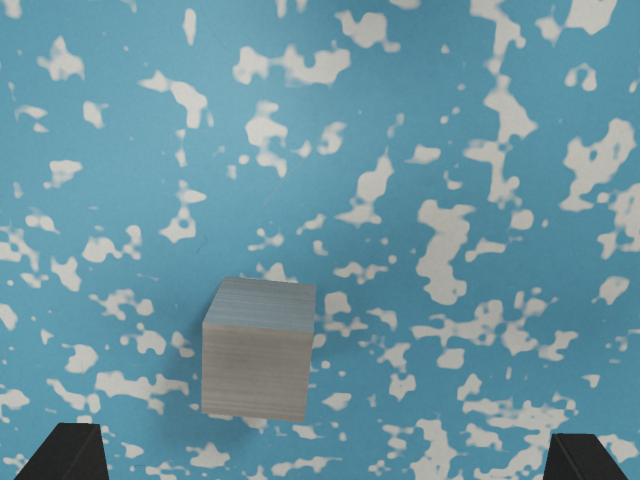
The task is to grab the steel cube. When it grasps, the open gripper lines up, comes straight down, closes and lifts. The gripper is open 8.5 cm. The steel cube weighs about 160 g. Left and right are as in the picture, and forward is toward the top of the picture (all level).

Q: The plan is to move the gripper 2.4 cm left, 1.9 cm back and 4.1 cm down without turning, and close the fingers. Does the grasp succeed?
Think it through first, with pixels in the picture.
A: Open fingertips: (92, 405) and (389, 411)
Their height above the table: 1.8 cm
Way in: clear.
The fingers overlap it by 0.9 cm from their tips.
Width at the pads: 2.7 cm
Once gripped, the pads press on it about 5° from head-on.
Weight: about 160 g
Center of mass: (262, 345), 1.2 cm horizontally from the middle of where it's gripped
The pads can hold that.
Answer: Yes

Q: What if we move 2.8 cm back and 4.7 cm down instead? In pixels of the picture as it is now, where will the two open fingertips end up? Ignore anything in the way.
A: (185, 419) and (466, 425)

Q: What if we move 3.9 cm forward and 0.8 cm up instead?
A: (49, 305) and (602, 315)
